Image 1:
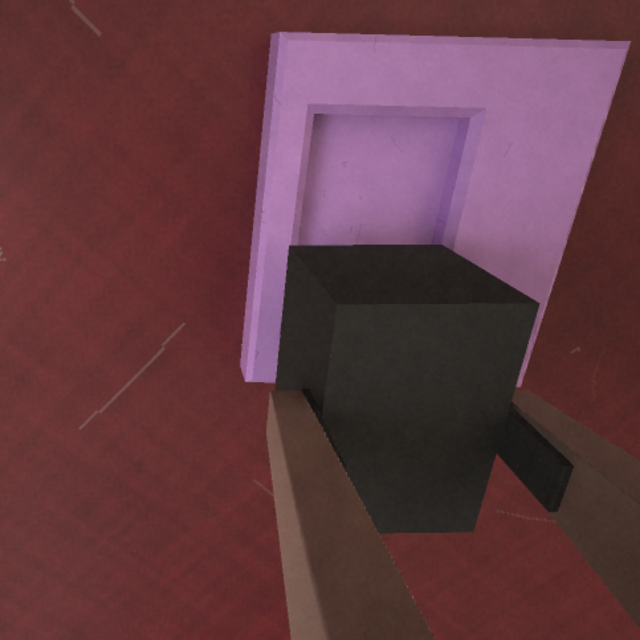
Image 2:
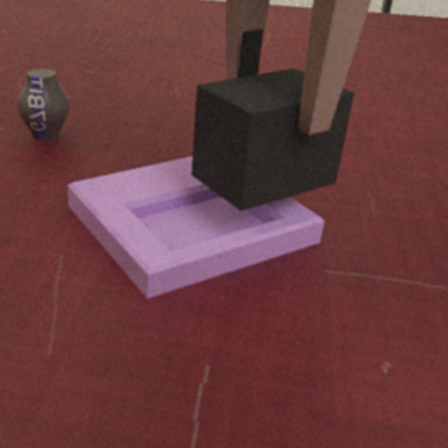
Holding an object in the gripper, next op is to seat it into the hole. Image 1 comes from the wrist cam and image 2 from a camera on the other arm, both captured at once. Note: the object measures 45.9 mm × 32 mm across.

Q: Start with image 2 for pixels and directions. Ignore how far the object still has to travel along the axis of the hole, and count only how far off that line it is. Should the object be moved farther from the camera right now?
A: No

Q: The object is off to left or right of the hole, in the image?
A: Right
